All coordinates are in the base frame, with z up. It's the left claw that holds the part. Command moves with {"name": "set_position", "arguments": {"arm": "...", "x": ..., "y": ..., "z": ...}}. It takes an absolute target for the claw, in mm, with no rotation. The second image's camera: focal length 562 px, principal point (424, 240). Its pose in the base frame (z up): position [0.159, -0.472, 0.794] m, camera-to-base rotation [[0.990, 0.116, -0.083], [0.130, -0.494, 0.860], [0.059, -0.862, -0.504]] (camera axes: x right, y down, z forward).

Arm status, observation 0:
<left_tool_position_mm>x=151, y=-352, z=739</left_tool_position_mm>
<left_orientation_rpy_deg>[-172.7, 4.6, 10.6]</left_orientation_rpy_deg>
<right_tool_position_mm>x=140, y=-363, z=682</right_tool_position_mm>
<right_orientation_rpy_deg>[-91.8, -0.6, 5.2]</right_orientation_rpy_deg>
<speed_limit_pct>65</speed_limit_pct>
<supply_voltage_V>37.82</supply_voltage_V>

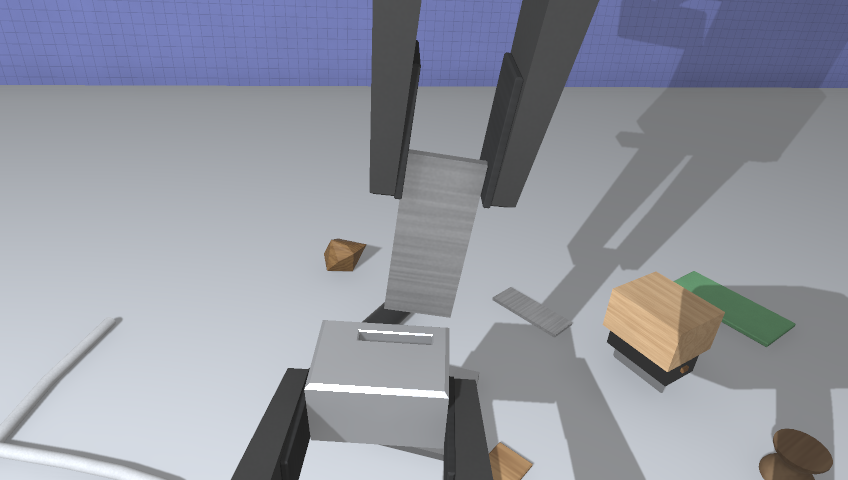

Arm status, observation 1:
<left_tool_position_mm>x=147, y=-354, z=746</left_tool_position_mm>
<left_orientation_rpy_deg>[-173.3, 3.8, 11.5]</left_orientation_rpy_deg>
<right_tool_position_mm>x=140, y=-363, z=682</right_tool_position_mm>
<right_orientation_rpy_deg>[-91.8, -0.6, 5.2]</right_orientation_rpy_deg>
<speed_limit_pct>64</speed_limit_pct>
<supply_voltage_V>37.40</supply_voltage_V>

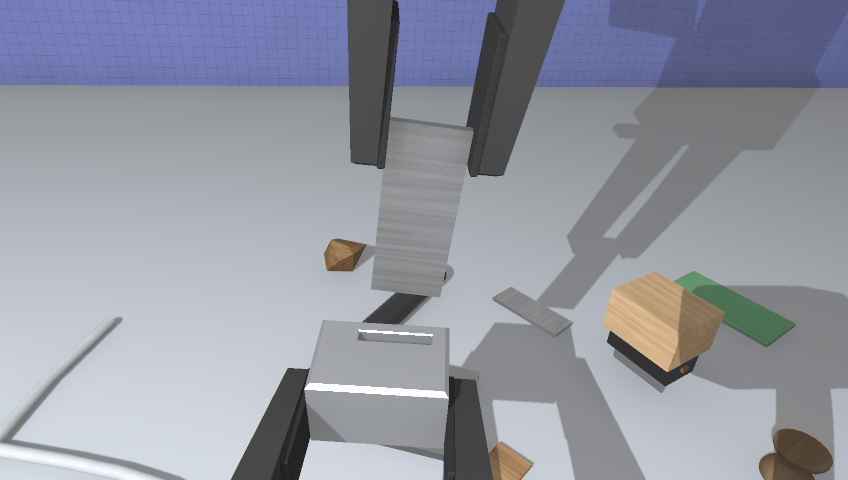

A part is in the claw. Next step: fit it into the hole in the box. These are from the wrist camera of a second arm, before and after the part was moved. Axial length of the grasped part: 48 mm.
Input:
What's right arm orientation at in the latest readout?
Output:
[-91.8, -0.6, 5.2]
